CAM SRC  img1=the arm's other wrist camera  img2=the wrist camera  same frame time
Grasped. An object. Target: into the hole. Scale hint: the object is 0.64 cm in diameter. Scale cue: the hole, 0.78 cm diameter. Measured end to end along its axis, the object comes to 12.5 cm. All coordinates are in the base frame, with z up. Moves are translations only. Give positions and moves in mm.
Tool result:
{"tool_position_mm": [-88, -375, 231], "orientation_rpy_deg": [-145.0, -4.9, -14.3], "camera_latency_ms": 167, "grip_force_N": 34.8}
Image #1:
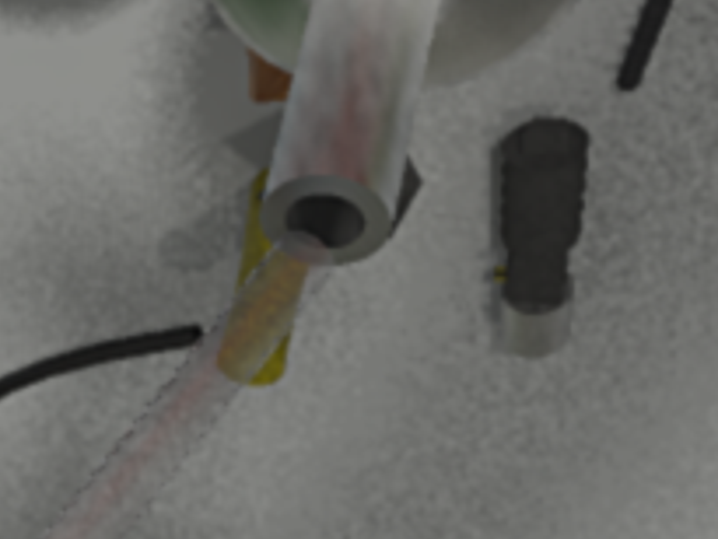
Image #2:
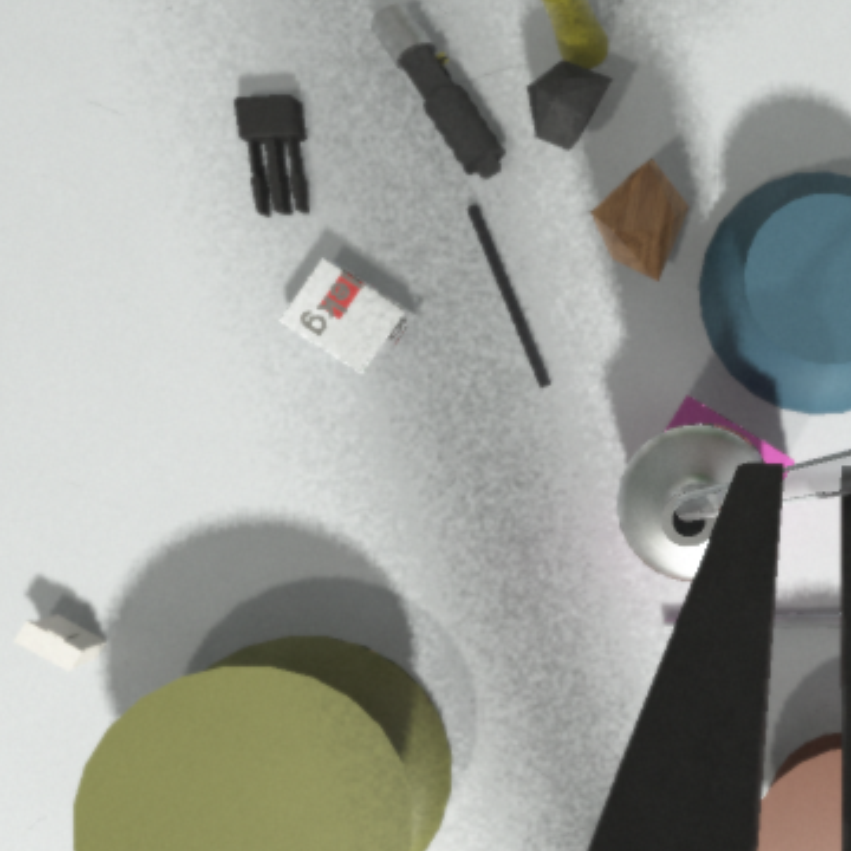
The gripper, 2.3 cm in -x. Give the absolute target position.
[-111, -375, 231]
